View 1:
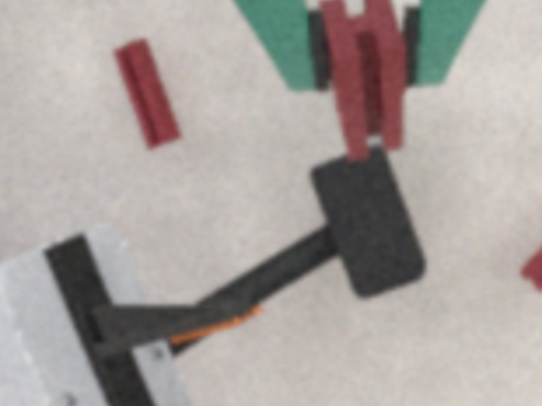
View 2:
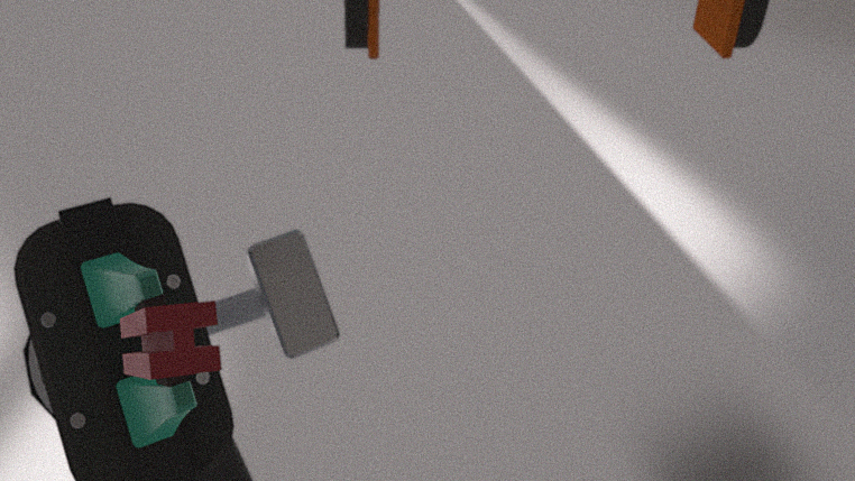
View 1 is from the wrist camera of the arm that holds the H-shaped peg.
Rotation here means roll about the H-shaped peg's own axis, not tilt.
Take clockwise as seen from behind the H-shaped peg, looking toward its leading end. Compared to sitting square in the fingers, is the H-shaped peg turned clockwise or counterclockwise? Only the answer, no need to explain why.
Counterclockwise
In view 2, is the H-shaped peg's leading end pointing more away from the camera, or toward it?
Toward
